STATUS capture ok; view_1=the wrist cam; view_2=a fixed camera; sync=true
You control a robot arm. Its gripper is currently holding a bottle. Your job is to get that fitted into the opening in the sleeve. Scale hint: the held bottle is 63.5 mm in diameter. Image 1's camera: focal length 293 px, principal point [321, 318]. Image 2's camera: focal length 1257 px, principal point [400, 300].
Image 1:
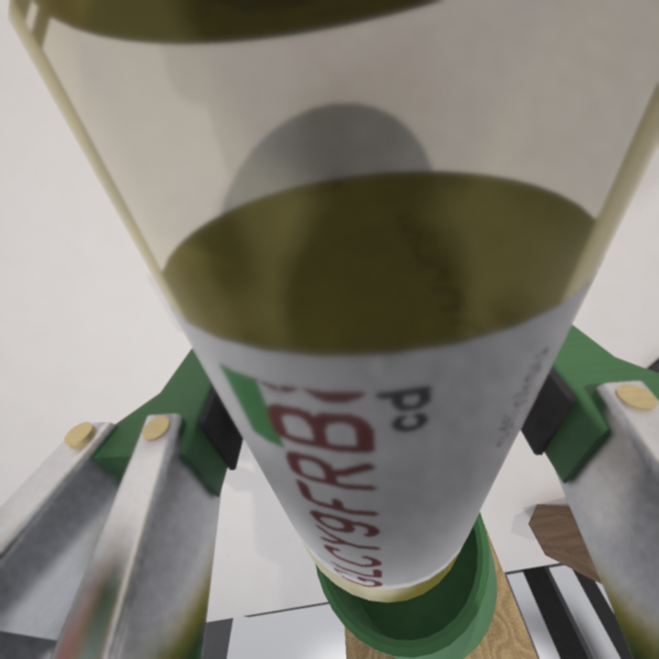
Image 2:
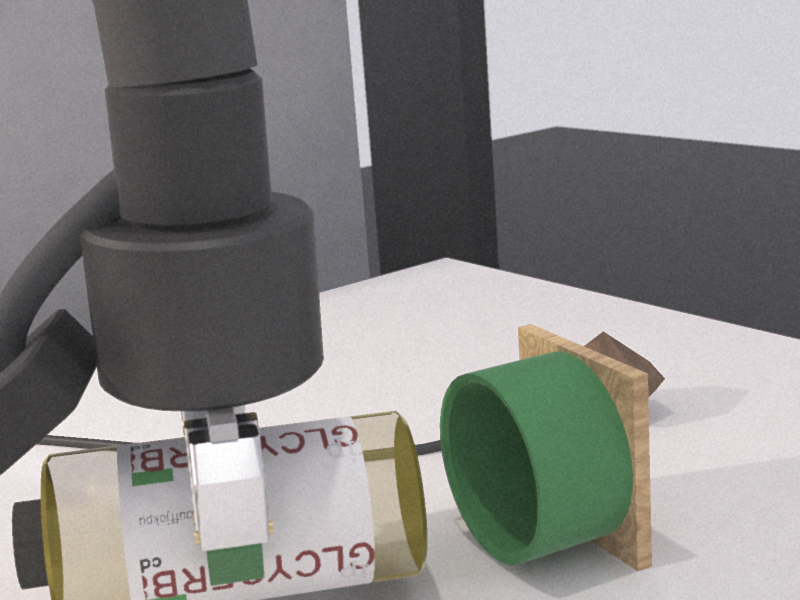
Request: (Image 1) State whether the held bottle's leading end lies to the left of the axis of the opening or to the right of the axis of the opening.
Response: right
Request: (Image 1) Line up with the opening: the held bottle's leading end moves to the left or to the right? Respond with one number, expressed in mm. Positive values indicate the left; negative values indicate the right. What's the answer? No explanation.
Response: +3.0
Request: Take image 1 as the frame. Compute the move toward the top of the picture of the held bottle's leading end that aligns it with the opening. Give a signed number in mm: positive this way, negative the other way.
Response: -1.7
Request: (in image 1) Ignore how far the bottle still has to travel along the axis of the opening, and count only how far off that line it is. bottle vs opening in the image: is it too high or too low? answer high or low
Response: high
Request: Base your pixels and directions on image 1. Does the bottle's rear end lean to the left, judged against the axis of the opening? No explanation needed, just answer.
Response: no
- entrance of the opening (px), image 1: [391, 527]
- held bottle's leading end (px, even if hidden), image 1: [375, 491]
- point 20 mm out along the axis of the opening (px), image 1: [378, 510]
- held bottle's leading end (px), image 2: [409, 491]
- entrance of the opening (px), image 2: [487, 469]
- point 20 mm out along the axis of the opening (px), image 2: [442, 481]
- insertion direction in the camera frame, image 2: [0.89, -0.19, 0.42]
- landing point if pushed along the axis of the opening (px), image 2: [483, 470]
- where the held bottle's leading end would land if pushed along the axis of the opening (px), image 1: [396, 521]
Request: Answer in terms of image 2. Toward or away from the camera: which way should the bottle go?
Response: Toward the camera
